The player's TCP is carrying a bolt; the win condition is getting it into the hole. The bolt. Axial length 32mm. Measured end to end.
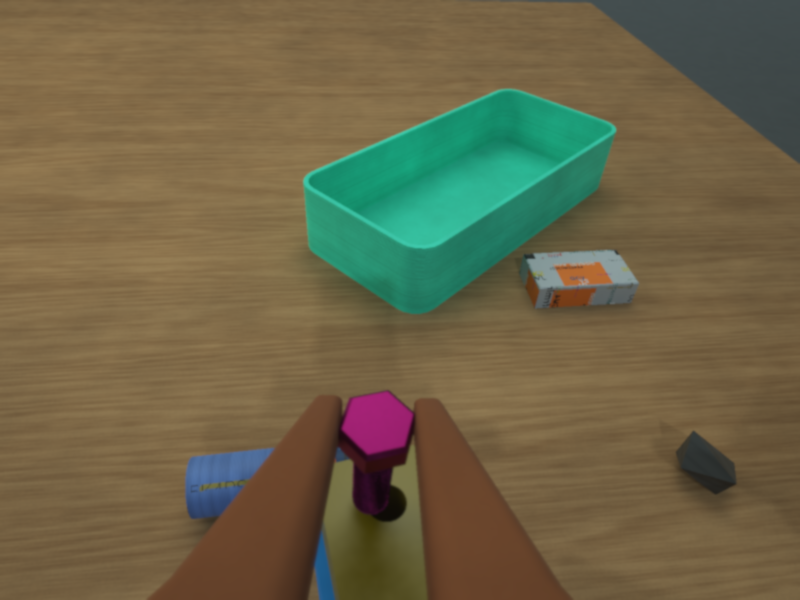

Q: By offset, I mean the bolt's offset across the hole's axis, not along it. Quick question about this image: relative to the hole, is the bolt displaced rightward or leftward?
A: It's displaced leftward.
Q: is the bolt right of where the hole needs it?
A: no
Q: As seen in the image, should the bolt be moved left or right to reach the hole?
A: Right
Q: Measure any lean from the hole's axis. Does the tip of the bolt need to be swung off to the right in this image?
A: Yes.
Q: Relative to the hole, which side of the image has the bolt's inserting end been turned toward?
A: Left
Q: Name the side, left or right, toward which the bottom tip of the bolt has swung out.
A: left
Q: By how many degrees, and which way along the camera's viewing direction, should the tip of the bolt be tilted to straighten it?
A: 6° toward the camera
